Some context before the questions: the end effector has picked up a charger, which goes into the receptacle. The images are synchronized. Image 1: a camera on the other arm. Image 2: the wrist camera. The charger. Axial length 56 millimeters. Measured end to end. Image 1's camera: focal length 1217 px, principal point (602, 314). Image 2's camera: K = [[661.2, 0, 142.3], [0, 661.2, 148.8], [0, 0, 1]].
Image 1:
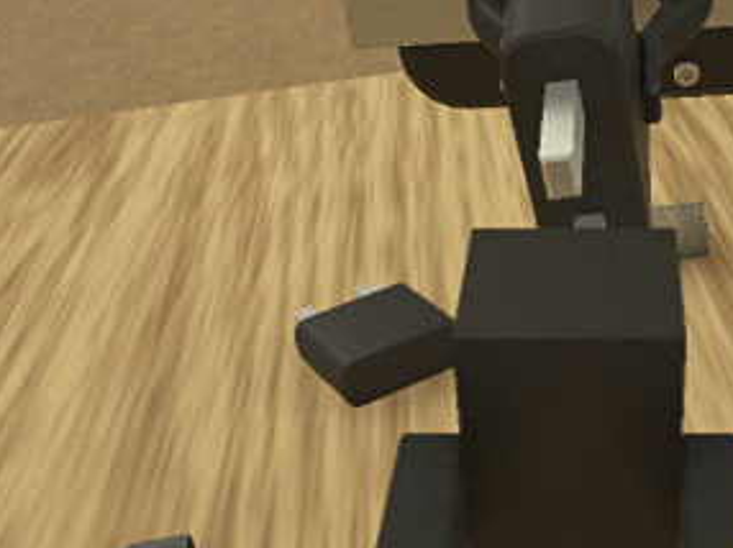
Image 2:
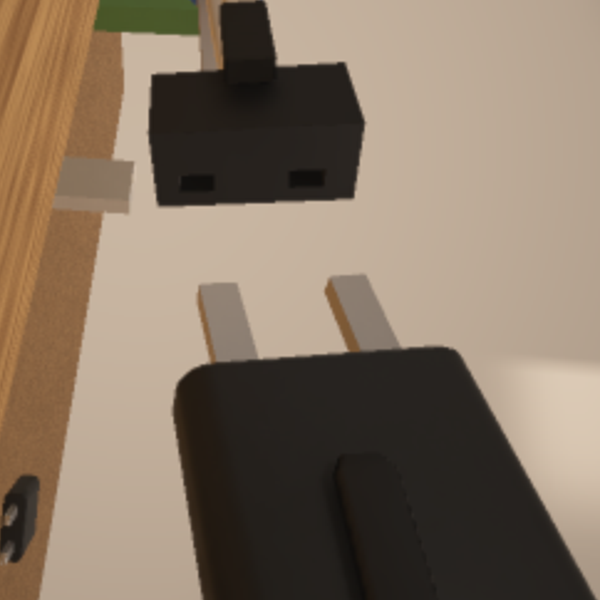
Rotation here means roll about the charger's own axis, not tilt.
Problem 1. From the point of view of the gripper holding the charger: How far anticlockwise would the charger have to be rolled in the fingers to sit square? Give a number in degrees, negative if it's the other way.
5
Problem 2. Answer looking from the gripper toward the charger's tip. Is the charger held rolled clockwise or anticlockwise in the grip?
clockwise
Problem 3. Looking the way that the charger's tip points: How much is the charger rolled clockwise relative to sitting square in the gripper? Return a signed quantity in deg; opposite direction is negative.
5
